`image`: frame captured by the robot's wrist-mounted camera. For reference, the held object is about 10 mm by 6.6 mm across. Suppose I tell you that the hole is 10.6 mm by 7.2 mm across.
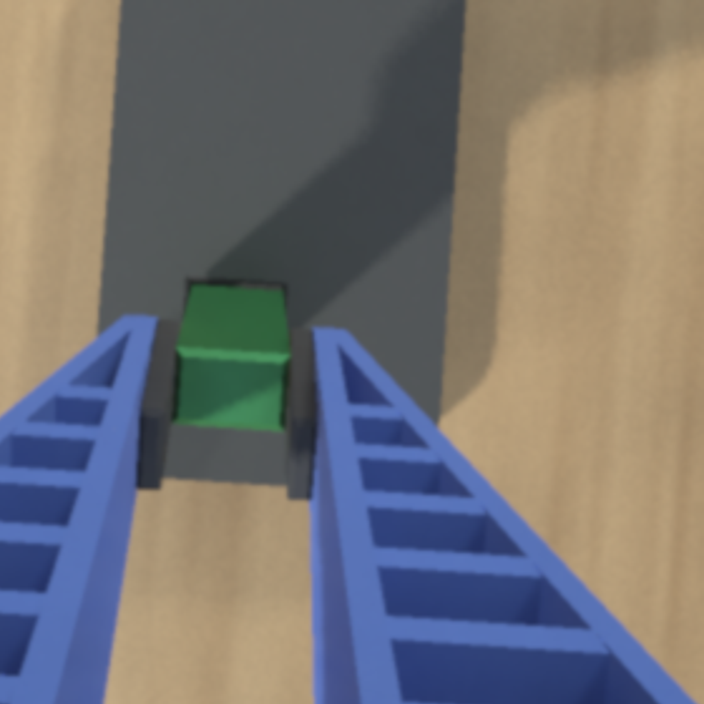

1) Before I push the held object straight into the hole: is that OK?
Yes. It's lined up and straight, so push it straight in.
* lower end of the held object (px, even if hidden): x=235, y=317
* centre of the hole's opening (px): x=234, y=315
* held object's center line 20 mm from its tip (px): x=233, y=354
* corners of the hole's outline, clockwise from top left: x=189, y=280, x=283, y=286, x=279, y=351, x=185, y=344
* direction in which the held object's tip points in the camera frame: [0.00, 0.04, 1.00]
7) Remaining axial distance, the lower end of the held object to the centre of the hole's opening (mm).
Unclear when looking along the axis: about 0 to 10 mm. A look from the side would help.
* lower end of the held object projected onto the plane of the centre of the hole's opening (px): x=235, y=315
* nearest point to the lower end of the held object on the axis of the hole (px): x=234, y=317
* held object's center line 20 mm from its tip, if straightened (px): x=233, y=355
